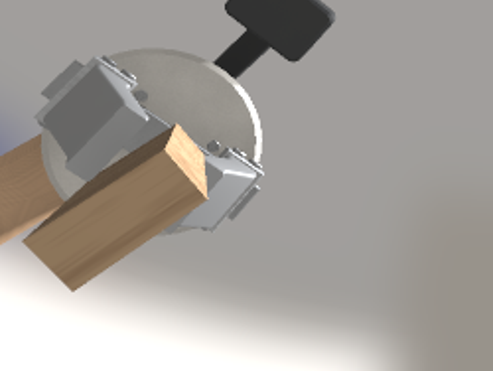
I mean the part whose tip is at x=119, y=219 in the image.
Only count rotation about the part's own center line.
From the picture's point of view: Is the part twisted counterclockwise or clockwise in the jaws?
clockwise

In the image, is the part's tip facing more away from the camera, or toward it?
toward

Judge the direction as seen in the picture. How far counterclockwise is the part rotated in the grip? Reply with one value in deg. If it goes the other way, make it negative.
-15
